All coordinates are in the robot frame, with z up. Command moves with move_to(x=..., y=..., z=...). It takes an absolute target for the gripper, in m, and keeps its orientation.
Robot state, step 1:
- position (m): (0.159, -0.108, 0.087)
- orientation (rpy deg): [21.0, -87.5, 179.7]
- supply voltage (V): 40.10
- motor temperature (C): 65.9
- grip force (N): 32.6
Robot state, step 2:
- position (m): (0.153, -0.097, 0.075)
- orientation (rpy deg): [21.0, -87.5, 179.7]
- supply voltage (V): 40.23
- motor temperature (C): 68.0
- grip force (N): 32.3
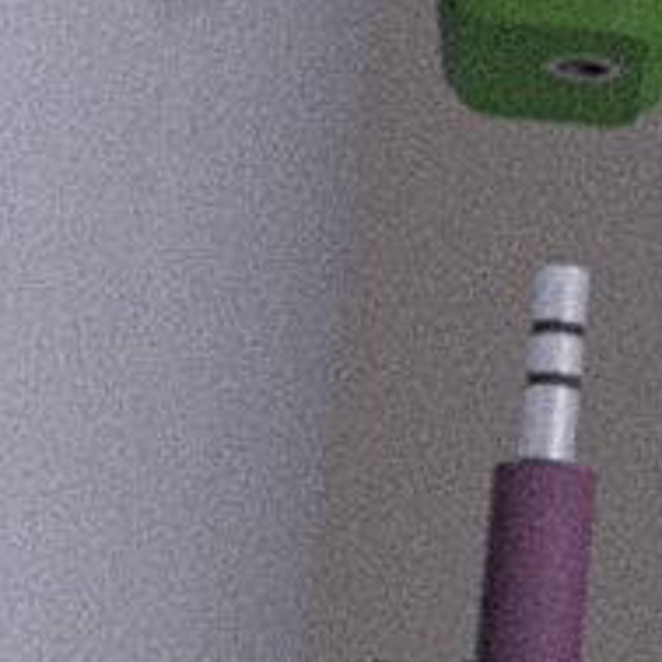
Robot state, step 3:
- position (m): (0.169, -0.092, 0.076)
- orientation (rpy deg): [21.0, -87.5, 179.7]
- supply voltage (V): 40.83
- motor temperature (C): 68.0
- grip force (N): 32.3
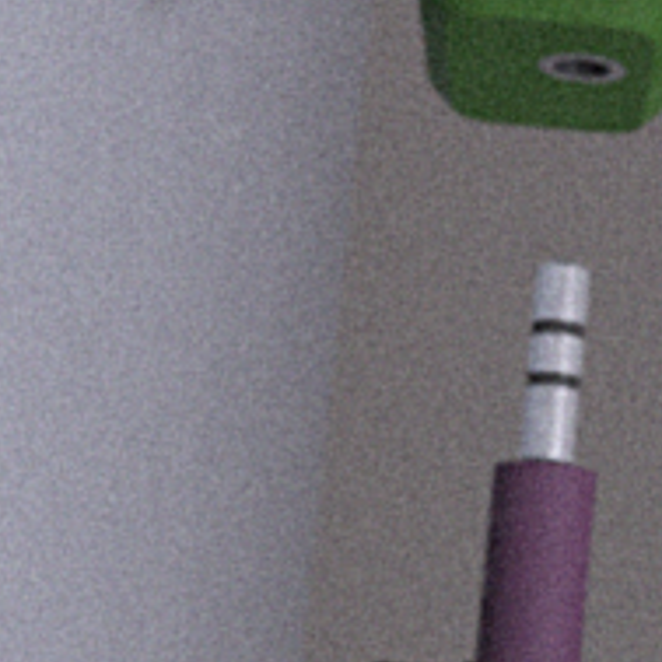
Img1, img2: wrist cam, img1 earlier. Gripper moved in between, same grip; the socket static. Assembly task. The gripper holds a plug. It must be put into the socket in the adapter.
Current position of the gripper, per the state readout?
(0.169, -0.092, 0.076)

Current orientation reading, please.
[21.0, -87.5, 179.7]
